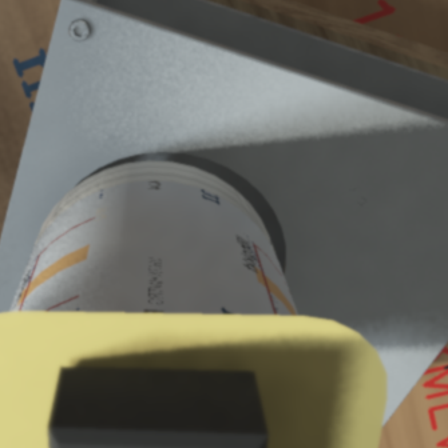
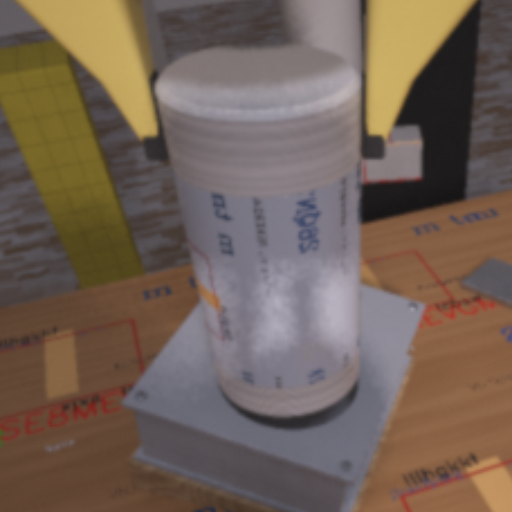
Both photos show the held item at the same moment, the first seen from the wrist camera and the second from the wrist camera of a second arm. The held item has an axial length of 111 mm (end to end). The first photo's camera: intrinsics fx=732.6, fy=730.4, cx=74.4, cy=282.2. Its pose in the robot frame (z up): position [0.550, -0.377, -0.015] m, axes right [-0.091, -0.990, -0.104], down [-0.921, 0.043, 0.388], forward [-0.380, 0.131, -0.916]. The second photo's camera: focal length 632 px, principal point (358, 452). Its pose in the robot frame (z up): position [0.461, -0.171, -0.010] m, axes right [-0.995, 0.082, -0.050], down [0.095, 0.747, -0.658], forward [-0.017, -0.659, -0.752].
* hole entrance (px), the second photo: (289, 375)
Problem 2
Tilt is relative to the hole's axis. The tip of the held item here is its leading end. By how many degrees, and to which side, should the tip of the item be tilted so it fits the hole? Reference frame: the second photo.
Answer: 8° to the left
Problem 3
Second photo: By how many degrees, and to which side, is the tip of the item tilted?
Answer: 8° to the right
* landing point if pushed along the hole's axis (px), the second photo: (288, 380)
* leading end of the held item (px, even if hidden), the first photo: (151, 273)
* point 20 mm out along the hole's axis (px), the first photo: (158, 308)
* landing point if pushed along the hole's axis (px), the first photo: (153, 260)
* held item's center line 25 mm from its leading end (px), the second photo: (283, 320)
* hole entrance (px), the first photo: (163, 262)
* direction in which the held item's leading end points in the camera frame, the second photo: [0.00, 0.66, 0.75]
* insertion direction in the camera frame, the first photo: [0.16, -0.55, 0.82]
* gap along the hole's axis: 0.0061 m
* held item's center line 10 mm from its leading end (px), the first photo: (151, 292)
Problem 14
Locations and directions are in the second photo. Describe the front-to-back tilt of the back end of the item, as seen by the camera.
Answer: Leaning away from the camera
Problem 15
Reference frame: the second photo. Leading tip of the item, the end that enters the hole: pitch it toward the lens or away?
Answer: Away
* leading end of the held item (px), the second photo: (289, 369)
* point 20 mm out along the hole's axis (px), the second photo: (291, 340)
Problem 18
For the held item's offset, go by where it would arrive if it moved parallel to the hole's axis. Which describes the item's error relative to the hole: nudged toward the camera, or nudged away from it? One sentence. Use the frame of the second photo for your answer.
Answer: It's nudged toward the camera.
